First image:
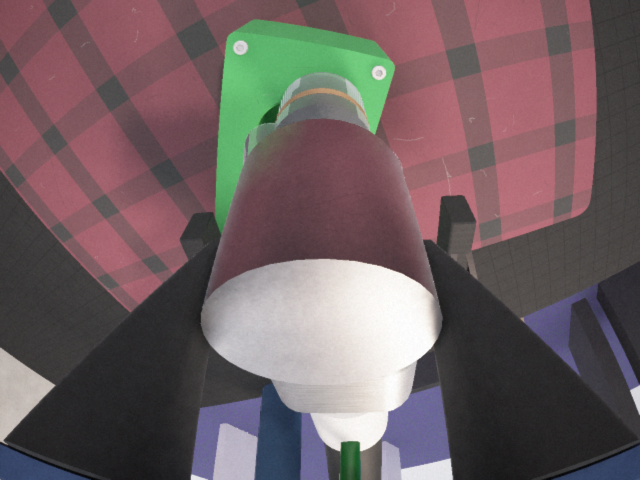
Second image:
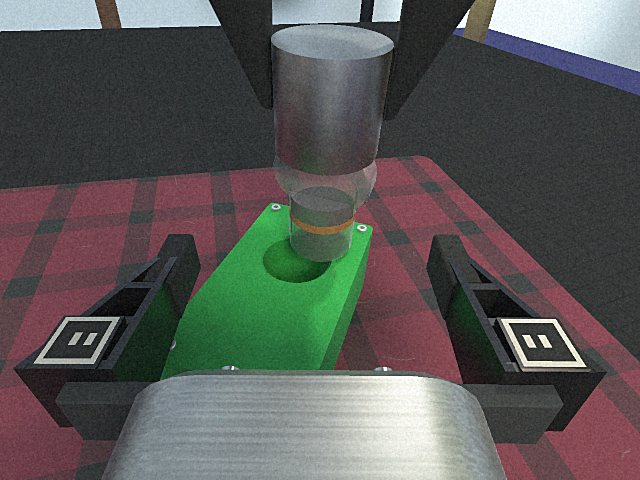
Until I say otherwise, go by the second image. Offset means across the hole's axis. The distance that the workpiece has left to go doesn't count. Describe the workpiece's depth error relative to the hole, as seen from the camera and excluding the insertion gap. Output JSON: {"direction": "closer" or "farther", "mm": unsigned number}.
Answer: {"direction": "farther", "mm": 11.7}
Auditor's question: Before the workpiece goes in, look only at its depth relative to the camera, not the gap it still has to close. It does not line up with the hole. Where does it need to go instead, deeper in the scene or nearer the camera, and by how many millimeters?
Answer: Nearer the camera, 11.7 mm
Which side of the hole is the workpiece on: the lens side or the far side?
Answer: the far side
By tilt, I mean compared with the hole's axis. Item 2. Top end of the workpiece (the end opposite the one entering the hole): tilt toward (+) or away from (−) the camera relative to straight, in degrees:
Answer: 3°
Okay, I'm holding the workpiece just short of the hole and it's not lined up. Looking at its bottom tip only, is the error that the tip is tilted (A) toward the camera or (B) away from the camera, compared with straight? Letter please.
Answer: B
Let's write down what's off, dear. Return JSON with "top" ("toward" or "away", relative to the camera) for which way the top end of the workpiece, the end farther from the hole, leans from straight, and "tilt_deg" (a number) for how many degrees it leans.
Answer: {"top": "toward", "tilt_deg": 3}
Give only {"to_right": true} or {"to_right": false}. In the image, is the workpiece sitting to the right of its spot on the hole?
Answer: {"to_right": true}
